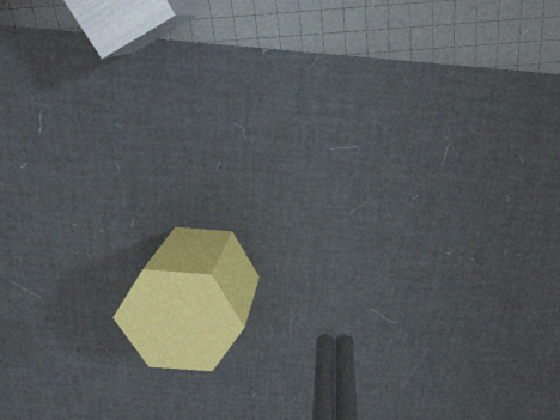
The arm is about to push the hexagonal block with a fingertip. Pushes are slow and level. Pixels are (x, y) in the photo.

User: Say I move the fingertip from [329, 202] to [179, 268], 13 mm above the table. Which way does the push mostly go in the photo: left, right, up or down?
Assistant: left

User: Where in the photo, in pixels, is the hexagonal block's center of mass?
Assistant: [192, 295]

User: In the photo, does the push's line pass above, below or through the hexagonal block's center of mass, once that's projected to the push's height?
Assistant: Above it

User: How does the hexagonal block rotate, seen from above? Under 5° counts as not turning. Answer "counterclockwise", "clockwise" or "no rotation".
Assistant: counterclockwise
